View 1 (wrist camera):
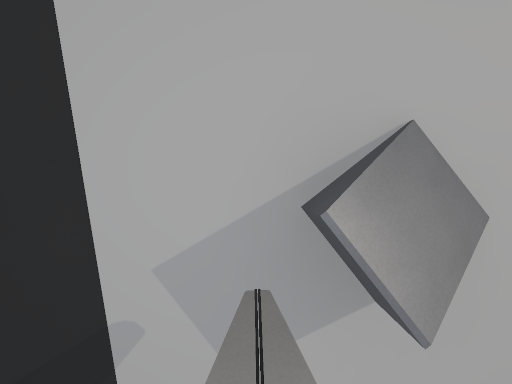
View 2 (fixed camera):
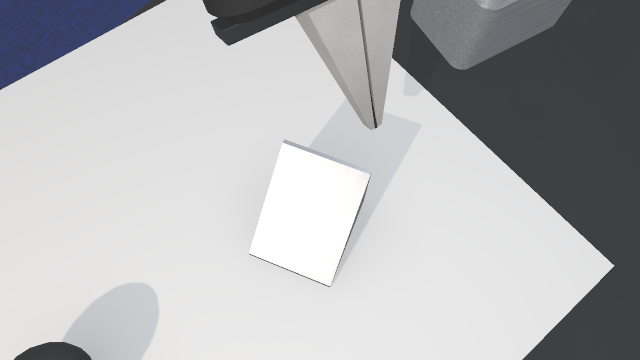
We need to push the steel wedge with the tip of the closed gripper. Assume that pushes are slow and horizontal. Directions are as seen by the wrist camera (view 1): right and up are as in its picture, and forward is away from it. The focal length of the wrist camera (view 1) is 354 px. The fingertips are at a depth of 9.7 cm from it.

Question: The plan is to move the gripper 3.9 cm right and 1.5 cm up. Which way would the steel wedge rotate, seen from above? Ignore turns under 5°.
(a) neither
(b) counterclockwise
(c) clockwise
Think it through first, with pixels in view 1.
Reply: The push goes from [257, 297] to [401, 242].
In view 1, it goes mostly right.
The center of mass is at [391, 228]. Projected to the push's height, it's at [416, 236].
The push's line passes through the center of mass.
Pushing right, through the center of mass, slides it with almost no turn.
Answer: a

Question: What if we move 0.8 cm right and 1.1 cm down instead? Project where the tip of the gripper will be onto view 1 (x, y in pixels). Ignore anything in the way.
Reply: [286, 335]

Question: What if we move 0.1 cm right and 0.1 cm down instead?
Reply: [261, 300]
